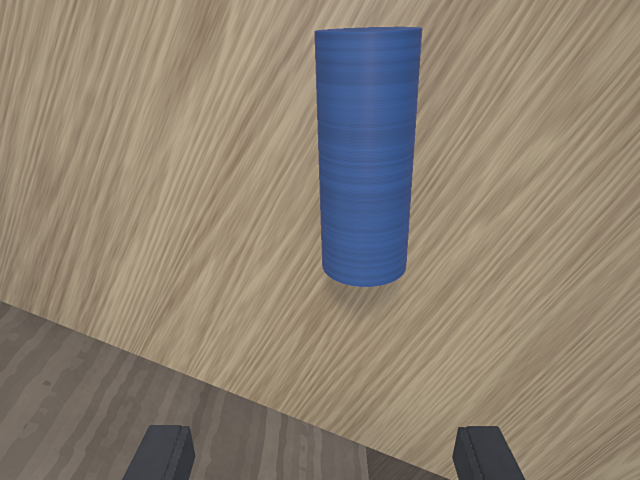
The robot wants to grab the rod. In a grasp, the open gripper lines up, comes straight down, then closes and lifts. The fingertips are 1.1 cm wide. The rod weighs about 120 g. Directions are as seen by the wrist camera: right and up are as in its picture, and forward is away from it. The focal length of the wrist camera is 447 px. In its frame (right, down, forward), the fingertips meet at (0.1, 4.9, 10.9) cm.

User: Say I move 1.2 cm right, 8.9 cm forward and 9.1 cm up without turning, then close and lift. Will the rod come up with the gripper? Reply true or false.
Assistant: true

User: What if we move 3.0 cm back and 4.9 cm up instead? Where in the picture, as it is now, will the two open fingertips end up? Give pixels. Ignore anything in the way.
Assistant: (145, 243) and (505, 244)

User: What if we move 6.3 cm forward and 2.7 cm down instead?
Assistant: (239, 438) and (405, 438)

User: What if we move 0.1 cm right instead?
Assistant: (197, 440) and (458, 441)
